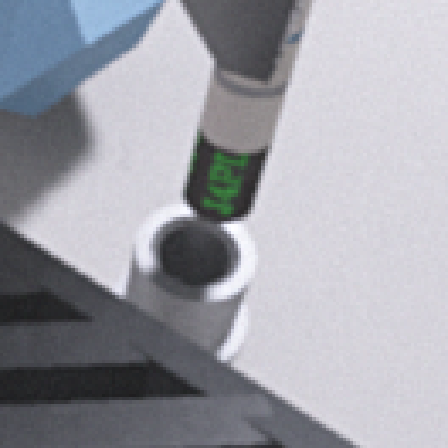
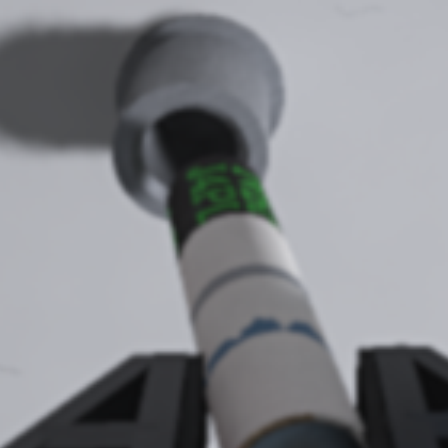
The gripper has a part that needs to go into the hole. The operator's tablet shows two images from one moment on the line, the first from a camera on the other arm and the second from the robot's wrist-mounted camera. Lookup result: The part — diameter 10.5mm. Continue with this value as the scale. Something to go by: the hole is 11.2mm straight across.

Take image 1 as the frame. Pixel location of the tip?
(217, 201)
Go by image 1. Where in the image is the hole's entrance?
(195, 251)
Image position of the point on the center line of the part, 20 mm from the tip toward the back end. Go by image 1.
(245, 94)
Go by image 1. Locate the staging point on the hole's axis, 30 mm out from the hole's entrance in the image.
(231, 123)
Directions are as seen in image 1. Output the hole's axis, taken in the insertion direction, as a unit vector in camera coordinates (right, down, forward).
[0.01, 0.59, 0.80]
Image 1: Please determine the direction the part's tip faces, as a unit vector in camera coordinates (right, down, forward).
[-0.04, 0.73, 0.69]
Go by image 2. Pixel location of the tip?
(214, 199)
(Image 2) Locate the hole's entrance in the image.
(189, 156)
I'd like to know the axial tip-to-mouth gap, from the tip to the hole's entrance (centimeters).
0.92 cm
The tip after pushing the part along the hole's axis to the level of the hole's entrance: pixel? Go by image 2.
(218, 160)
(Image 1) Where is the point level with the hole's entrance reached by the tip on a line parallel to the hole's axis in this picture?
(206, 237)
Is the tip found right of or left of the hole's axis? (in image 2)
Right
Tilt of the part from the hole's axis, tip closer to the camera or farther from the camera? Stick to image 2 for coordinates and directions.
Farther
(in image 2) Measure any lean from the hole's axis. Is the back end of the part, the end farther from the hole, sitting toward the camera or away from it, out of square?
Toward the camera
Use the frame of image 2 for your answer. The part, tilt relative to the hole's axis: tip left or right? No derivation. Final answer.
Left
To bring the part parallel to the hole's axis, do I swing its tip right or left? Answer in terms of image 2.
Right
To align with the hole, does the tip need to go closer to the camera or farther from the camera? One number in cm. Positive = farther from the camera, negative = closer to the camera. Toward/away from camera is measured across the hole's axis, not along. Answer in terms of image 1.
-0.32
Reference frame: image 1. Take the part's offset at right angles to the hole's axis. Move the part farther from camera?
No
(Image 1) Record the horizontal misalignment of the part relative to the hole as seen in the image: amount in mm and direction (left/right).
1.1 mm right
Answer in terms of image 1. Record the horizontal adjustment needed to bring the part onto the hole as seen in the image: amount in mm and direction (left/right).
1.1 mm left
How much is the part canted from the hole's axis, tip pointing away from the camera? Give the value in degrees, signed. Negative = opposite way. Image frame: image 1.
-11
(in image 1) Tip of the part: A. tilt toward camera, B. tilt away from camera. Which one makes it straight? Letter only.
B
